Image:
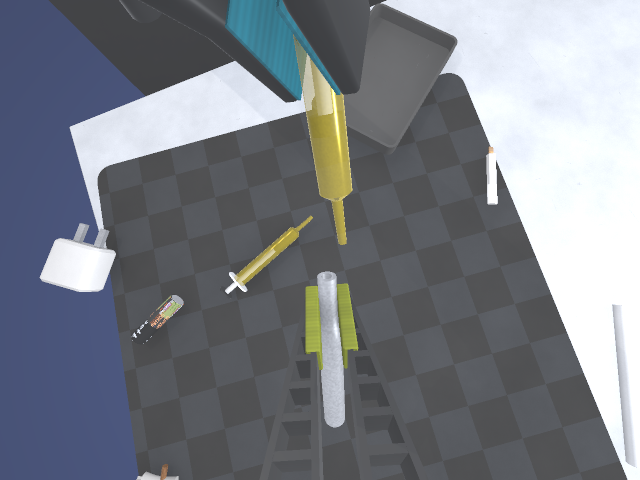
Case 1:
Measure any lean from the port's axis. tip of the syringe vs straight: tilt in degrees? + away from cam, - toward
+10°
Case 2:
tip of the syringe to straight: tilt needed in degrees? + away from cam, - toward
-10°
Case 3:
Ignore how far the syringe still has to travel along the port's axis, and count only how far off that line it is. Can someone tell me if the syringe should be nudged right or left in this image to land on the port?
It should be nudged left.
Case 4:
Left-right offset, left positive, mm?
-7.5 mm
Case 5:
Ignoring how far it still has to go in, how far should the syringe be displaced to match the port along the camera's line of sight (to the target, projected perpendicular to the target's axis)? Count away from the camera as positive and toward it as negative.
+4.0 mm
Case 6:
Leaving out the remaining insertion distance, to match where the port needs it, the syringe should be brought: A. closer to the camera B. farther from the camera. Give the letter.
B
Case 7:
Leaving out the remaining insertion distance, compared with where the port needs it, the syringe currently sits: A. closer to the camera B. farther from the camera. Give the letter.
A
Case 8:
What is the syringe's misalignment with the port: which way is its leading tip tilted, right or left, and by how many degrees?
Right, 5 degrees
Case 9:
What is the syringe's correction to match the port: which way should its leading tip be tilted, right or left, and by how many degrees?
Left, 5 degrees
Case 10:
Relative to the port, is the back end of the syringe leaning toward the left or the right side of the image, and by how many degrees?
Toward the left side, 5 degrees
